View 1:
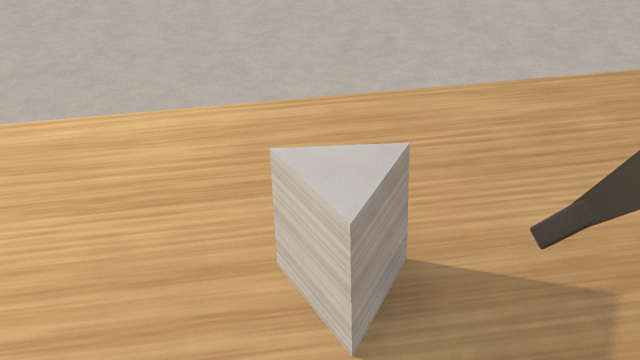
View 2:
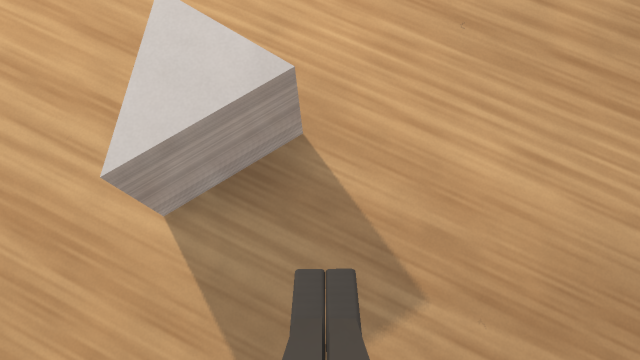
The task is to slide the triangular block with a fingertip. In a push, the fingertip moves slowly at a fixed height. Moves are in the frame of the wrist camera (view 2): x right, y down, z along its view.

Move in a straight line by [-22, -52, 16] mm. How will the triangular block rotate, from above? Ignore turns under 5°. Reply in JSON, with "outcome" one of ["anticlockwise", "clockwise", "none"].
{"outcome": "anticlockwise"}
